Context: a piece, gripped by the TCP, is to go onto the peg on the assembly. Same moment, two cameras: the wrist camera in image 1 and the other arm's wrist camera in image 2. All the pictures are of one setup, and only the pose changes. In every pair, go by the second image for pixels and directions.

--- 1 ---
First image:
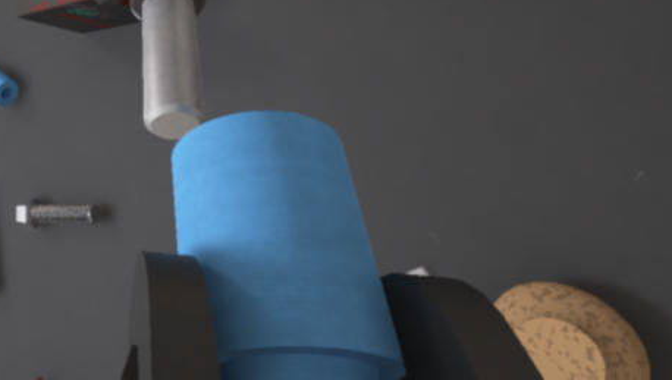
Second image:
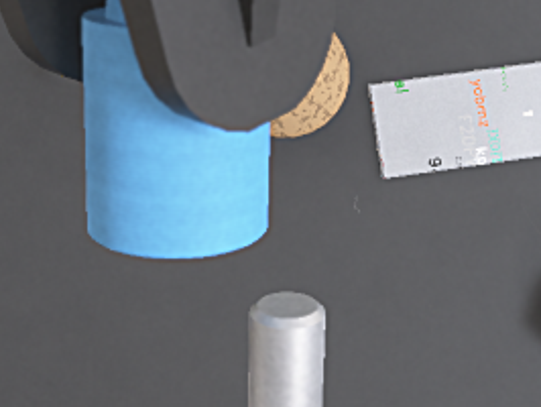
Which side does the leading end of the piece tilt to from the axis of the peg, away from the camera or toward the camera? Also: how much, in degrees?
1° toward
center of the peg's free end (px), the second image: (287, 305)

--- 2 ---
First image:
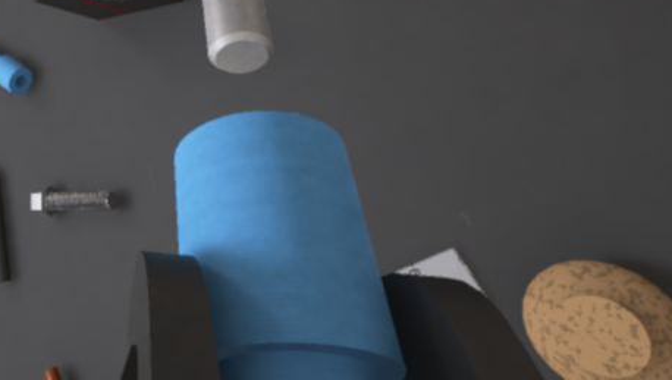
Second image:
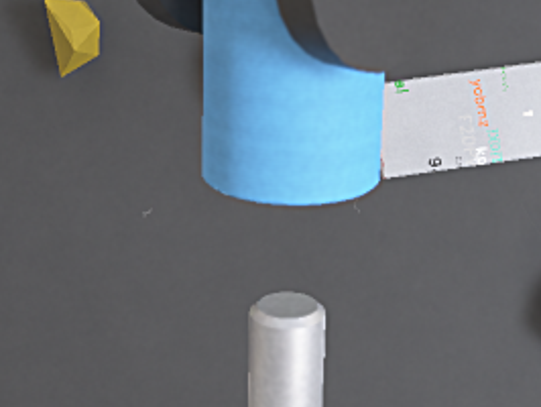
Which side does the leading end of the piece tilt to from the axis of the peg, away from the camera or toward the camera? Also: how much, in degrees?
0°
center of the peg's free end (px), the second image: (287, 305)

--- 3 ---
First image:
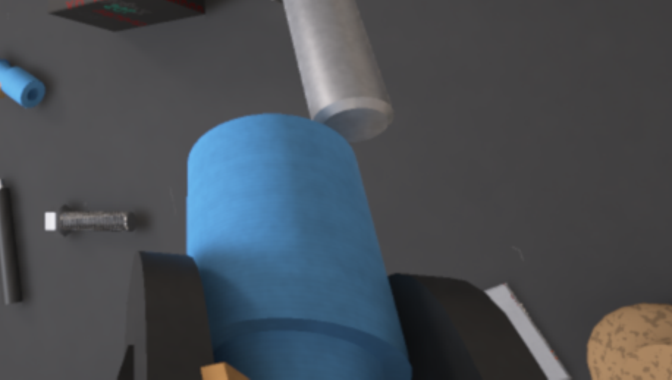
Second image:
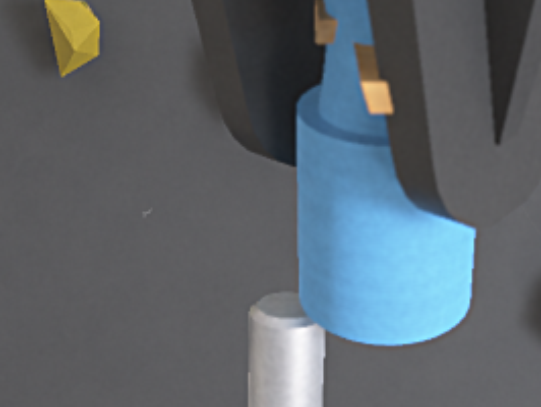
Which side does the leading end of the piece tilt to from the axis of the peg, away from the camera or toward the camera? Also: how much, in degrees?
9° away
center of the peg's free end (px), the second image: (287, 305)
